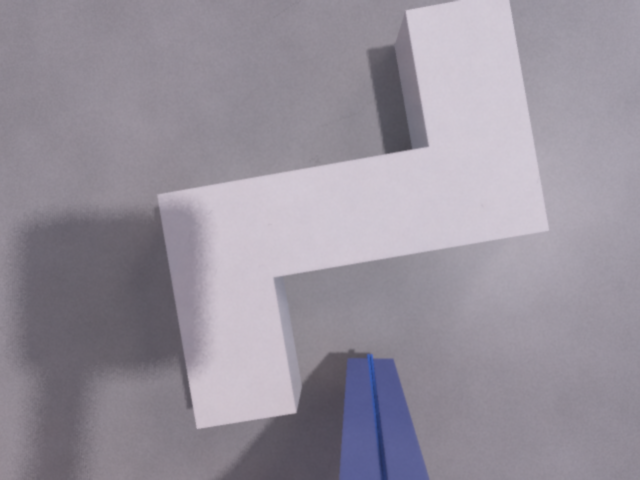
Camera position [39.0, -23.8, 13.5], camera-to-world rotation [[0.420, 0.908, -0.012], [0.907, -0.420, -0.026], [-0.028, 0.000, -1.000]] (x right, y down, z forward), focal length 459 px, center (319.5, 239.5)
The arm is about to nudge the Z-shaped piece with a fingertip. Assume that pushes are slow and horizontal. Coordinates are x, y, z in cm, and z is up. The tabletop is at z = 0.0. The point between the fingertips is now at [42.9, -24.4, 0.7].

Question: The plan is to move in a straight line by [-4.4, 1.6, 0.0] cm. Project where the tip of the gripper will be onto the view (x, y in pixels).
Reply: [353, 207]

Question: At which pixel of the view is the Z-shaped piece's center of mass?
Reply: [349, 214]

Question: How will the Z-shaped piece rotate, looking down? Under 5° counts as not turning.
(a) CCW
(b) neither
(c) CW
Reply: b
